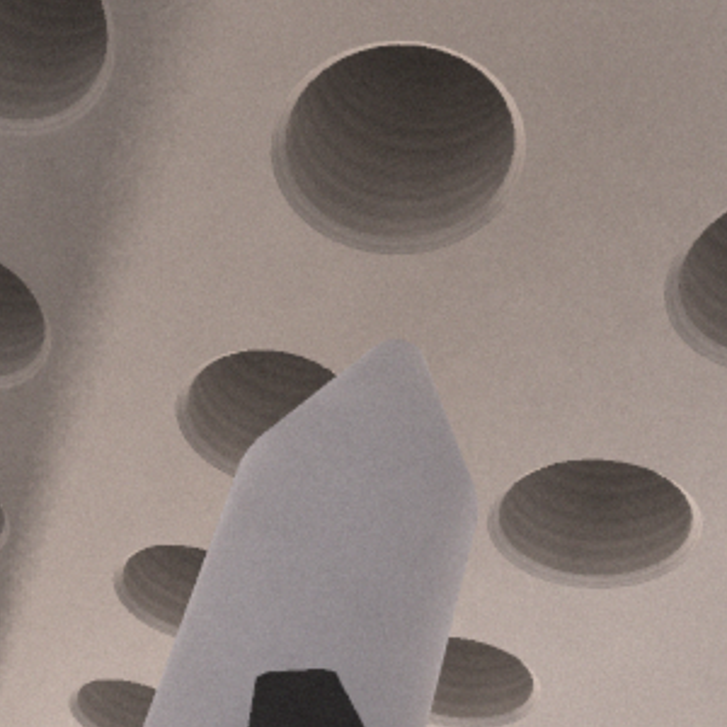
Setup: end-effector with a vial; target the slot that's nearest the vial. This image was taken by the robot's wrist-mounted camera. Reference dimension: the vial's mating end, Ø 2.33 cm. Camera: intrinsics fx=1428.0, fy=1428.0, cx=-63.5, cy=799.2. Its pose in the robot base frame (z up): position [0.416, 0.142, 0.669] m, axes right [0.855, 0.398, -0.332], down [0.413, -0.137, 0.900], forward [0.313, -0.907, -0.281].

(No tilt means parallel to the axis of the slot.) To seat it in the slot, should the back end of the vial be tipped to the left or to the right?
right
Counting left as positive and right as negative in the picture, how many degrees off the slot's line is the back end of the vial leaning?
2°
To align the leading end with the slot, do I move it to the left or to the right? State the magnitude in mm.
6 mm left
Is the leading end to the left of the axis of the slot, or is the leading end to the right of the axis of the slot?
Right
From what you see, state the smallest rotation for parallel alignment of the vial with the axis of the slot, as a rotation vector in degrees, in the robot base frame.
[4, 4, 0]
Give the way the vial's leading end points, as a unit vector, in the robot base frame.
[0.12, -0.18, -0.98]
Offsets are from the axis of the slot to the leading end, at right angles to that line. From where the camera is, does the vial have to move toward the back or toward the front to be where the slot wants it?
front
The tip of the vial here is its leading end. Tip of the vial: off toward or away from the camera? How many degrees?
Away, 5°
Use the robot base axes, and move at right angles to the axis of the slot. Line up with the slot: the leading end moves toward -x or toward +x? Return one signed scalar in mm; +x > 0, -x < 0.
-7
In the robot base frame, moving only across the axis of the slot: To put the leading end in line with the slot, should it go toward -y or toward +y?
+y
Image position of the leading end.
(396, 361)
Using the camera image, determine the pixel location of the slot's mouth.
(394, 155)
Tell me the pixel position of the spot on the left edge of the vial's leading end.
(368, 355)
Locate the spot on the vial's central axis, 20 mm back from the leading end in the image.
(354, 497)
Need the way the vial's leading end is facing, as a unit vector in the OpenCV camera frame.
[0.35, -0.81, 0.47]
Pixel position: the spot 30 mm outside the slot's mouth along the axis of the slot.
(335, 356)
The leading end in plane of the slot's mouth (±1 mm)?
No
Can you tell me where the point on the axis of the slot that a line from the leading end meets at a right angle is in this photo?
(346, 318)
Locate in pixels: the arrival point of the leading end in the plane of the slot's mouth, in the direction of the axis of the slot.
(439, 198)
